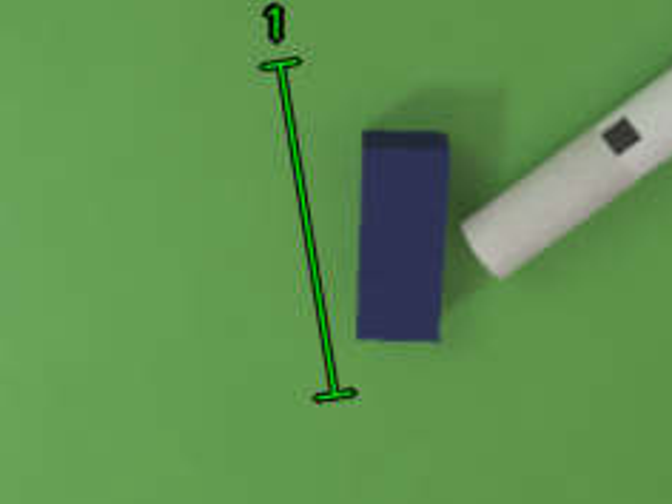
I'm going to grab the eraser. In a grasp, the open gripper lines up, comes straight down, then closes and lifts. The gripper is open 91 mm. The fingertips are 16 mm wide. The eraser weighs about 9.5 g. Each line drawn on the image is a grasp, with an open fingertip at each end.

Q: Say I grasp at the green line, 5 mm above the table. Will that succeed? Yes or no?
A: No
